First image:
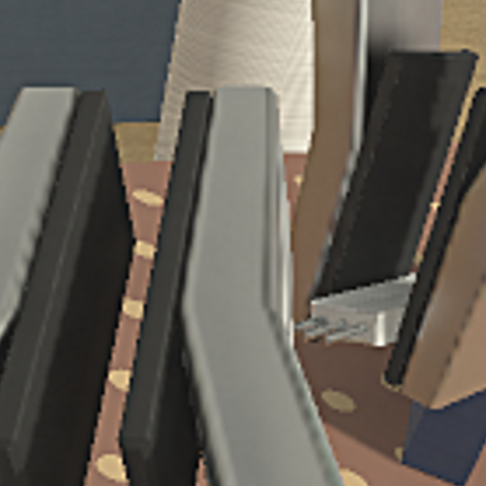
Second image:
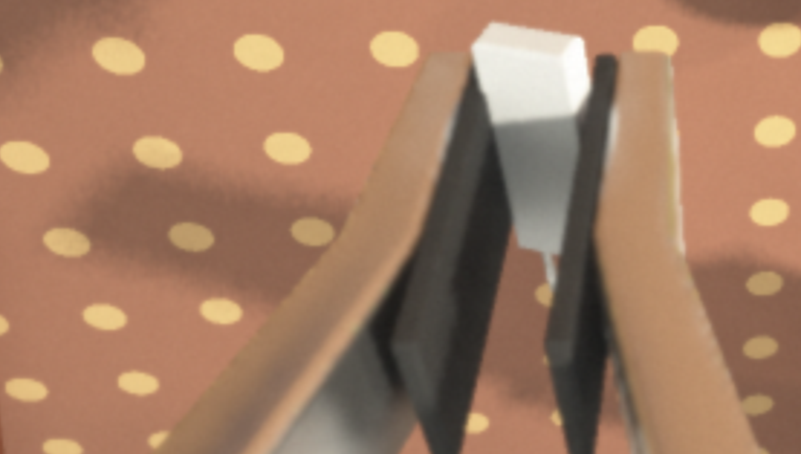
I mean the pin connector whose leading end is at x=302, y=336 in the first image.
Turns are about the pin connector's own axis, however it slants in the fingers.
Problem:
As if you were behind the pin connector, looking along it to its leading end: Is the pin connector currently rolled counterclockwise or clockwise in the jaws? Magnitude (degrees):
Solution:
16 degrees clockwise

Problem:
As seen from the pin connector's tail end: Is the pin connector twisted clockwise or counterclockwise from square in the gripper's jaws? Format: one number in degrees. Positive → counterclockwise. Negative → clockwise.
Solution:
-16

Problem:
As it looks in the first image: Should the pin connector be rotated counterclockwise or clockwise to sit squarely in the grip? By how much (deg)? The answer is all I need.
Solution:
16 degrees clockwise
